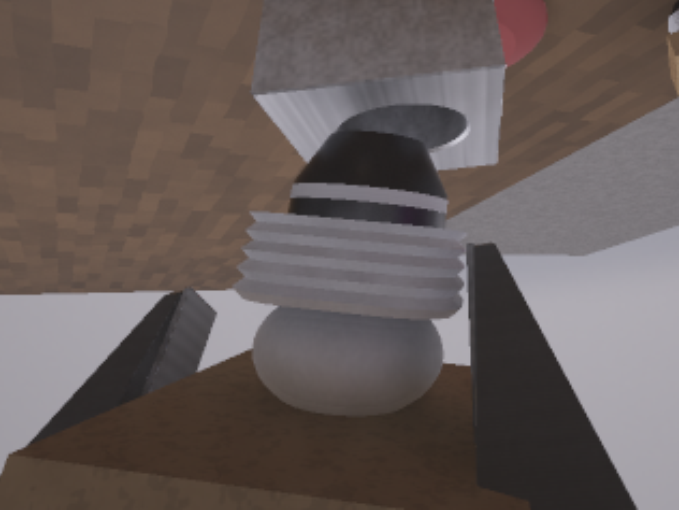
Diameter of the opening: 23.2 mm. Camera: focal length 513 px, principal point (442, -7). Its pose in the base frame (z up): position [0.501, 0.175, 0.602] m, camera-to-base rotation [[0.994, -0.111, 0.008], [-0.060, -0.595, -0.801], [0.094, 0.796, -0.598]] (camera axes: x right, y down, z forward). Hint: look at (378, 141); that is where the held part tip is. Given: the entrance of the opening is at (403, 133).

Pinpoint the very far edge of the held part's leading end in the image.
(381, 149)
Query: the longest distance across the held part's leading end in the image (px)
96
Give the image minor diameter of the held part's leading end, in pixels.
17
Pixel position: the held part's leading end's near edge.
(375, 131)
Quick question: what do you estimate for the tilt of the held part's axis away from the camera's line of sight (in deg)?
80.3
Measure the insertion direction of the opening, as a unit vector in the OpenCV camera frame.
[-0.09, -0.80, 0.60]
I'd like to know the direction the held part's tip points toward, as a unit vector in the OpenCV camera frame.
[0.08, -0.89, 0.44]
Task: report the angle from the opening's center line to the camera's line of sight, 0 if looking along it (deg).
68.1
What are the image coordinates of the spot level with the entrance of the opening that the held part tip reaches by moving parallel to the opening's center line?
(377, 109)
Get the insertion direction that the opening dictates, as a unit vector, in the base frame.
[0.00, 0.00, -1.00]
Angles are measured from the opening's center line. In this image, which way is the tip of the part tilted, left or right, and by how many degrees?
Right, 9.4 degrees
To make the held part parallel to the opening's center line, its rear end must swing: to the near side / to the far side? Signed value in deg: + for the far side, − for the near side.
-11.2
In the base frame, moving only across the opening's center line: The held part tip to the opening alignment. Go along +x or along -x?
+x
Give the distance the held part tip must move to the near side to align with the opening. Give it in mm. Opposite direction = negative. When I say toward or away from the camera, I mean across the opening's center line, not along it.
-10.7
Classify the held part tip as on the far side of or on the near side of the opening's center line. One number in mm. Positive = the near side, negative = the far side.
10.7
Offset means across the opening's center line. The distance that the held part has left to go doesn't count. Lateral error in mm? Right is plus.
-4.3 mm
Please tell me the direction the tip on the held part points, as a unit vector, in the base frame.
[0.19, 0.17, -0.97]
